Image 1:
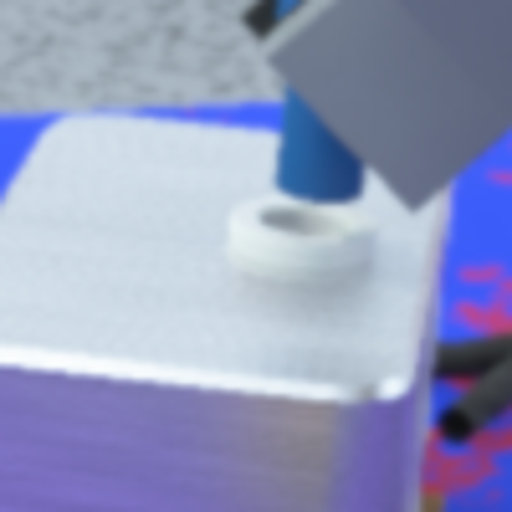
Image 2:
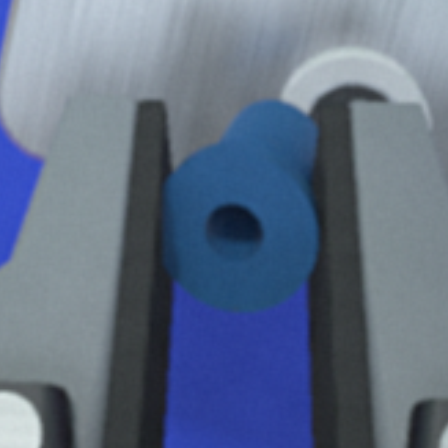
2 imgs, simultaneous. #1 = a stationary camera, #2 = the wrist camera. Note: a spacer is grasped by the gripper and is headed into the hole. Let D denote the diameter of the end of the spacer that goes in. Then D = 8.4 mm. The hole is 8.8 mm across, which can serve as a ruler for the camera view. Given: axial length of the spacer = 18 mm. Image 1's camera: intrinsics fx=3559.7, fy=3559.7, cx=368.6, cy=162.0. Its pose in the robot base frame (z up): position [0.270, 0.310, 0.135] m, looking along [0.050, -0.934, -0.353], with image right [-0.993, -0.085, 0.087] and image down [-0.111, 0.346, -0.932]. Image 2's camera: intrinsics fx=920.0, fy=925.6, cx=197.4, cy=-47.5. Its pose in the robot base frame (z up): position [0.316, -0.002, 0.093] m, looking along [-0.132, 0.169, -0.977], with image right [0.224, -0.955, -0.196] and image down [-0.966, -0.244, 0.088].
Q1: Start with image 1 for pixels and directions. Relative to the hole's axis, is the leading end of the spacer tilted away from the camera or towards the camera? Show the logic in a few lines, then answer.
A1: If it were straight, the spacer would be seen about 73° from end-on
It's seen about 67° from end-on
Its rear end leans 73 - 67 = 6° towards the camera, so its leading end points away from the camera
So: away

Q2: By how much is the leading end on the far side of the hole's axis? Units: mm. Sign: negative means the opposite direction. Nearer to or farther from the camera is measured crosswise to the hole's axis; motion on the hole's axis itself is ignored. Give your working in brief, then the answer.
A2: Image 1: leading end at (318, 186), hole at (305, 219)
Image 2: leading end at (273, 146), hole at (353, 132)
Let g be the gap along the axis, d the offset away from image 1's camera, and s the offset to the right in image 1
s ≈ 1.0 mm
In image 1 it looks 3.2 mm out along the axis: 0.96 g + 0.29 d = 3.2
In image 2 it looks -7.0 mm across the axis (right is positive): 0.95 d - 0.32 s = -7.0
Solving: g = 5.5 mm, d = -7.0 mm
So: -7.0
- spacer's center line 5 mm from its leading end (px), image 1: (325, 137)
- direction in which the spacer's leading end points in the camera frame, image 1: [-0.12, 0.92, 0.38]
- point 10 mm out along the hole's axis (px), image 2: (359, 169)
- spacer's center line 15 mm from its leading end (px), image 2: (242, 214)
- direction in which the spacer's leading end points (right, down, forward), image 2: [0.23, -0.11, 0.97]
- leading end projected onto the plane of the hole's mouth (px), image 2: (275, 128)
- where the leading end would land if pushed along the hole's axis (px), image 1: (313, 242)

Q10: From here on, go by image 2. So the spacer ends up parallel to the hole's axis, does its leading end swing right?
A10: no

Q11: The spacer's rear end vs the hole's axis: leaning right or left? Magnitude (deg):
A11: left, 6°
